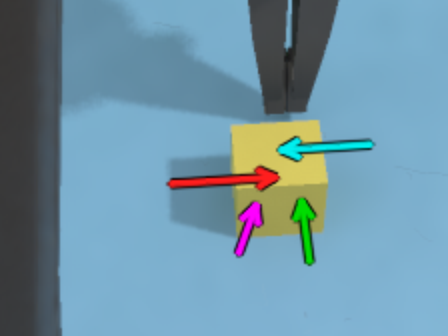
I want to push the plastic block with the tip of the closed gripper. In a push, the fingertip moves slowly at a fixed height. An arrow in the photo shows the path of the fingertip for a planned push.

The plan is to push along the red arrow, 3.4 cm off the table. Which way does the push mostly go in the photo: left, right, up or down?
right

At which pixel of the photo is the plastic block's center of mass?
[277, 179]

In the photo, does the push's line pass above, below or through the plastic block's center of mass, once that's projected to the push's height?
Below it

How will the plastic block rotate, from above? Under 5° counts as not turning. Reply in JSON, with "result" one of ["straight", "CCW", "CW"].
{"result": "CCW"}
